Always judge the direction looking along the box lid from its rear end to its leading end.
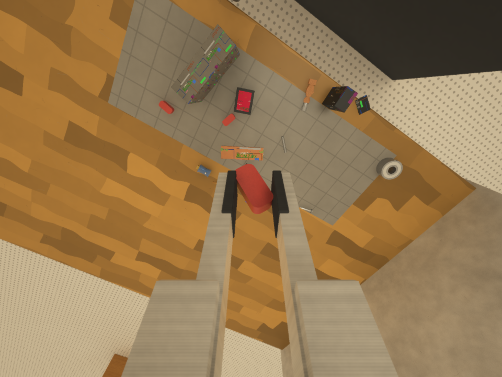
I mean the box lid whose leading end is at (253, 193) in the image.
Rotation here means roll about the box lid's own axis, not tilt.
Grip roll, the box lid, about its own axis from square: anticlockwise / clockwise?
Anticlockwise
